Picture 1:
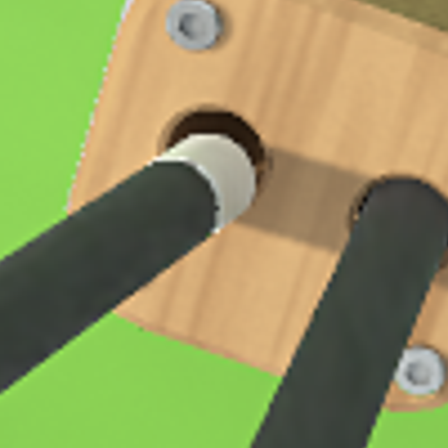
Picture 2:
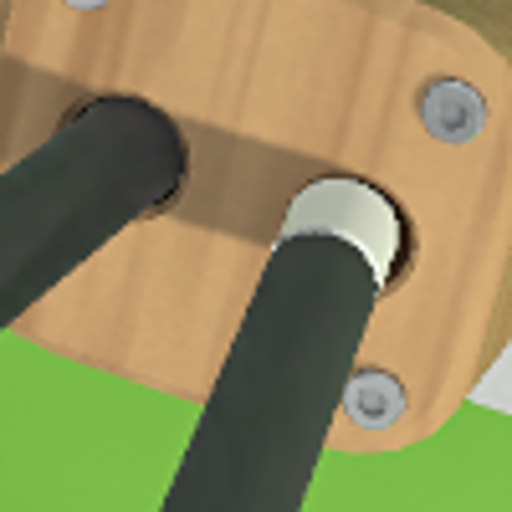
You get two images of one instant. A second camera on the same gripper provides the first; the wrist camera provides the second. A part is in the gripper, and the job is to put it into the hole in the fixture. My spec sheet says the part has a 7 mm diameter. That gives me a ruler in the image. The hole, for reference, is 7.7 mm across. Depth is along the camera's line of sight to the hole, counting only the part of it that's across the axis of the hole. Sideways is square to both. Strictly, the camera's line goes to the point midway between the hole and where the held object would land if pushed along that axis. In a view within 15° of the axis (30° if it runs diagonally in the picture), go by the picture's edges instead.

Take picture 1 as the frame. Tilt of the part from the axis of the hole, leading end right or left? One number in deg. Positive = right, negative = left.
+9

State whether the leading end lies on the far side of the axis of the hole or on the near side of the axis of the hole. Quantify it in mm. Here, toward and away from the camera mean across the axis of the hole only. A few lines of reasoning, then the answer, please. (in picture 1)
Picture 1: leading end at (215, 175), hole at (214, 158)
Picture 2: leading end at (345, 223), hole at (350, 237)
Let g be the gap along the axis, d the offset away from picture 1's camera, and s the offset to the right in picture 1
s ≈ 0.7 mm
In picture 1 it looks 1.1 mm out along the axis: 0.39 g + 0.92 d = 1.1
In picture 2 it looks -0.5 mm out along the axis: 0.39 g - 0.89 d + 0.22 s = -0.5
Solving: g = 0.5 mm, d = 1.0 mm
Answer: Far side, 1.0 mm

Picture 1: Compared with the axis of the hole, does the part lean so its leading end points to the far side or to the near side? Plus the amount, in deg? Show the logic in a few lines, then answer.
Leading end at (215, 175)
30 mm back along its center line: (74, 274)
If it were straight, that would be at (125, 323)
The difference has a component of 14.3 px to the near side
At about 13.14 px/mm, that's 14.3 / 13.14 = 1.1 mm
Its back end leans asin(1.1 / 30) = 2° that way, so its leading end points to the far side
Answer: Far side, 2°
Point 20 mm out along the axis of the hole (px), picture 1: (156, 252)
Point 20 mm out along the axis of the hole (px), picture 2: (259, 330)
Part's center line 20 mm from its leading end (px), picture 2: (294, 349)
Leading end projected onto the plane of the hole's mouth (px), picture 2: (347, 220)
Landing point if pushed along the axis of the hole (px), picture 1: (216, 173)
